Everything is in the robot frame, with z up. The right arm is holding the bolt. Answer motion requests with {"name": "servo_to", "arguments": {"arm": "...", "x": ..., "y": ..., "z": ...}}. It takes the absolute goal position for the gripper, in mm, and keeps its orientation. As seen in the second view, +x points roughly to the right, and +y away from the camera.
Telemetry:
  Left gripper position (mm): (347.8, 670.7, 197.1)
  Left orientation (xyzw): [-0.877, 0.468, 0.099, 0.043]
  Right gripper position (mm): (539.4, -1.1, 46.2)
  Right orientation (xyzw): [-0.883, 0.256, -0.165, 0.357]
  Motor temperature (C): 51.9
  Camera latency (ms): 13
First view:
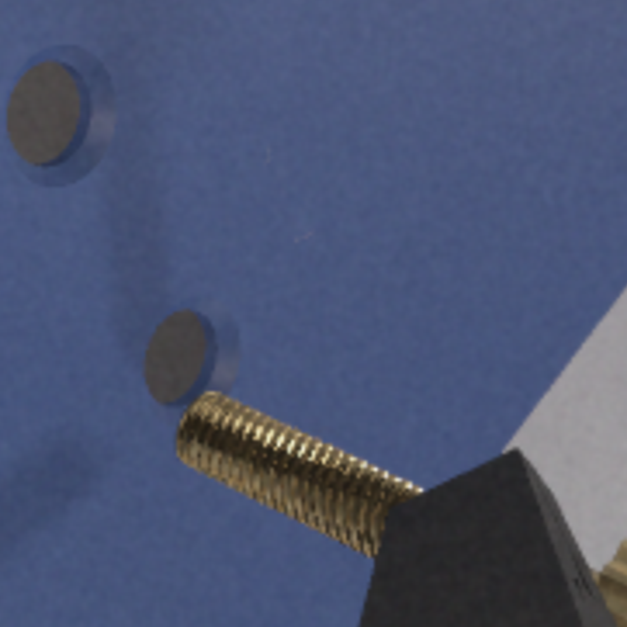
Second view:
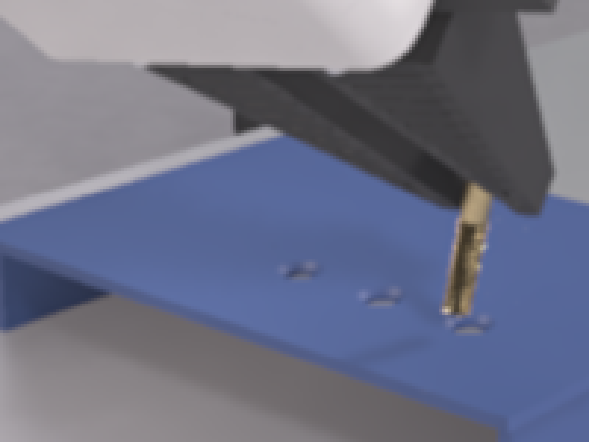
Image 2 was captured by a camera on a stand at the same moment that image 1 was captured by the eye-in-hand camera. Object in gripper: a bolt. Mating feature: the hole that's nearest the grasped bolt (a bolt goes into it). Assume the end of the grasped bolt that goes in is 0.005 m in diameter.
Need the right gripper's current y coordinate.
-1.1
